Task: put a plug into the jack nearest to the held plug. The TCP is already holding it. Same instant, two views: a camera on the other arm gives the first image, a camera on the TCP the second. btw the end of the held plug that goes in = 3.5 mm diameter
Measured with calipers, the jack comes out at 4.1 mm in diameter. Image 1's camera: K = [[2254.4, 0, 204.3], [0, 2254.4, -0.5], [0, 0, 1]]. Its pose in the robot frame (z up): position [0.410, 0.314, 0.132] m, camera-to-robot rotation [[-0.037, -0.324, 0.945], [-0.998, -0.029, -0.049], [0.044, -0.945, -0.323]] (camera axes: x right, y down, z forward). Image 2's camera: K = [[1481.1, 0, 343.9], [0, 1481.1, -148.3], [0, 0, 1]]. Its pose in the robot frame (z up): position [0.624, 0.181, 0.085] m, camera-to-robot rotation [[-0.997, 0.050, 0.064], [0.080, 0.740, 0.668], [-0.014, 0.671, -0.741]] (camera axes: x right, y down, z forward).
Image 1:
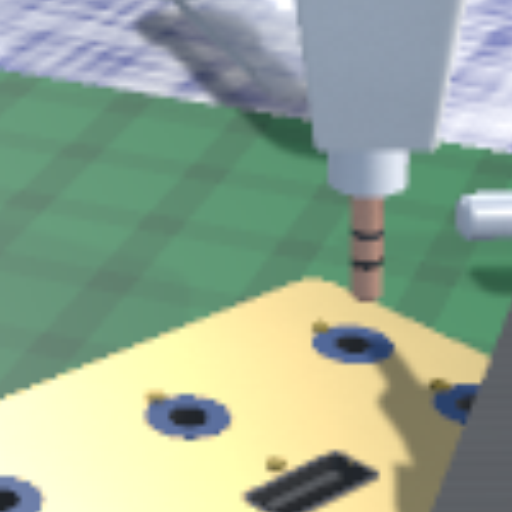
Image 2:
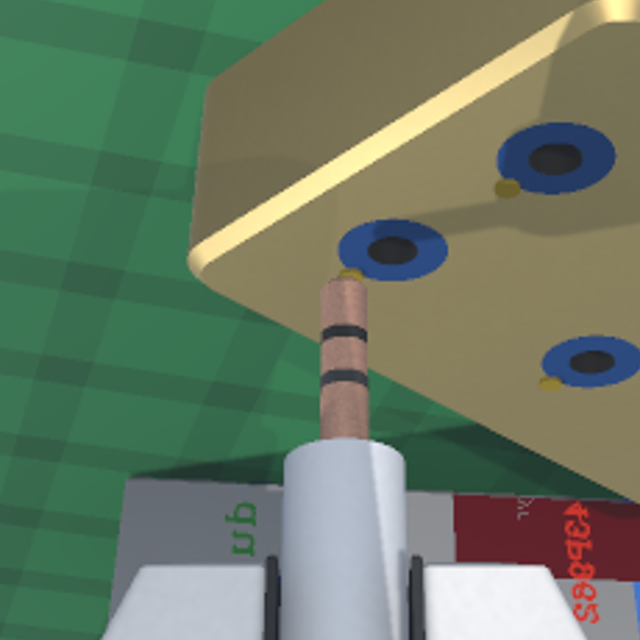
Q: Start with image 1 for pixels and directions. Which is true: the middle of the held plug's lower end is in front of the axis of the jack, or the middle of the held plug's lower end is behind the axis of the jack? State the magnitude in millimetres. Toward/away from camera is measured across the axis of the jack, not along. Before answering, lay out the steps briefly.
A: Image 1: leading end at [365, 297], jack at [352, 344]
Image 2: leading end at [344, 284], jack at [392, 250]
Let g be the gap along the axis, d the offset away from image 1's camera, and s the offset to the right in image 1
s ≈ 1.0 mm
In image 1 it looks 5.2 mm out along the axis: 0.89 g + 0.46 d = 5.2
In image 2 it looks -3.8 mm across the axis (right is positive): -1.0 d + 0.08 s = -3.8
Solving: g = 3.8 mm, d = 3.9 mm
Answer: behind, 3.9 mm

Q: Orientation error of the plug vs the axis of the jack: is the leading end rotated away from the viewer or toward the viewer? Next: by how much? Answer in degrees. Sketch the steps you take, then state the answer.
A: If it were straight, the plug would be seen about 64° from end-on
It's seen about 63° from end-on
Its back end leans 64 - 63 = 1° toward the viewer, so its leading end points away from the viewer
Answer: away, 1 degree
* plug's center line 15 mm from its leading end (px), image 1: [367, 172]
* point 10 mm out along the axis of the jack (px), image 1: [358, 261]
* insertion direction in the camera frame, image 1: [-0.04, 0.95, 0.32]
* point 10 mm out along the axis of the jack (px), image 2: [394, 366]
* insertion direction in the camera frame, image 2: [0.01, -0.67, 0.74]
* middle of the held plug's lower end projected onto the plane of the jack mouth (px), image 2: [345, 241]
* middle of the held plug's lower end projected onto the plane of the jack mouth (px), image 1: [363, 329]

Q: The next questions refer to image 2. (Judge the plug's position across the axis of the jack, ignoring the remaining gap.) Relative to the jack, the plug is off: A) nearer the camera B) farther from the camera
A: A

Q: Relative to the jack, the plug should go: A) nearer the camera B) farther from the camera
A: B
